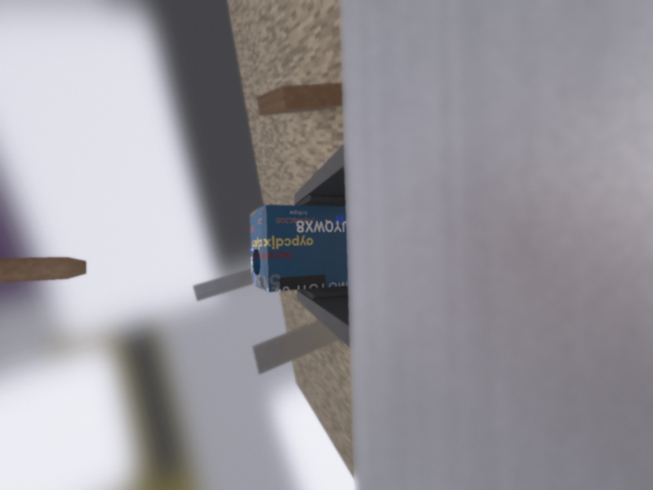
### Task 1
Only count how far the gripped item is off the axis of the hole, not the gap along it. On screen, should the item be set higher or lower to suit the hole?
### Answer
lower
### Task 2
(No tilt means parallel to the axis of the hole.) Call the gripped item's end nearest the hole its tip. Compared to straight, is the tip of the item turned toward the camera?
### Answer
No
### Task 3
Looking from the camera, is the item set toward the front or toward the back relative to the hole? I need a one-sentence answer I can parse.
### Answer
It is set toward the front.
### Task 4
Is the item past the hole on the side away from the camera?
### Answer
No
